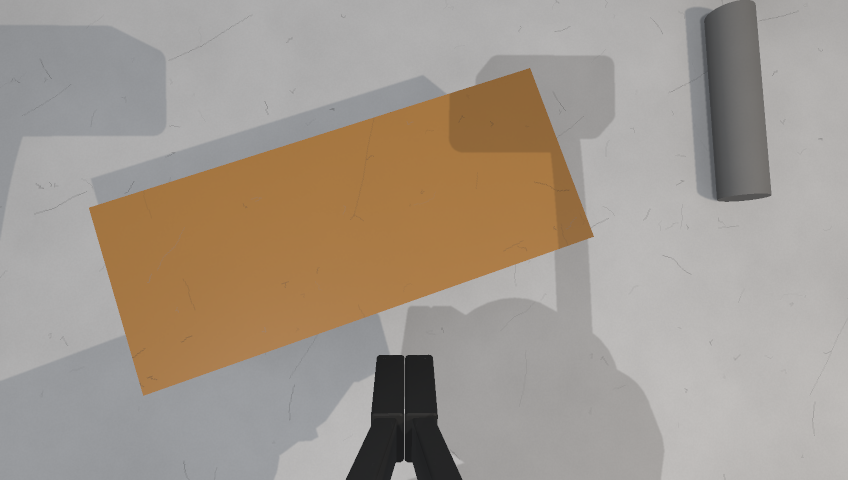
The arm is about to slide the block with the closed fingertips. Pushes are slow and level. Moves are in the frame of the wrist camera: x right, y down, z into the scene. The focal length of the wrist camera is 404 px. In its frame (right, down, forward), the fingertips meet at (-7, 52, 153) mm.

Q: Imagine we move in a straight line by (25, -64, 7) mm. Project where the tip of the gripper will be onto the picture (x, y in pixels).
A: (468, 209)

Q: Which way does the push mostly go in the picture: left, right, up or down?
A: up

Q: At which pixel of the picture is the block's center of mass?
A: (358, 232)

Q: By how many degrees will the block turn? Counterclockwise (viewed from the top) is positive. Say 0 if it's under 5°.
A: 23
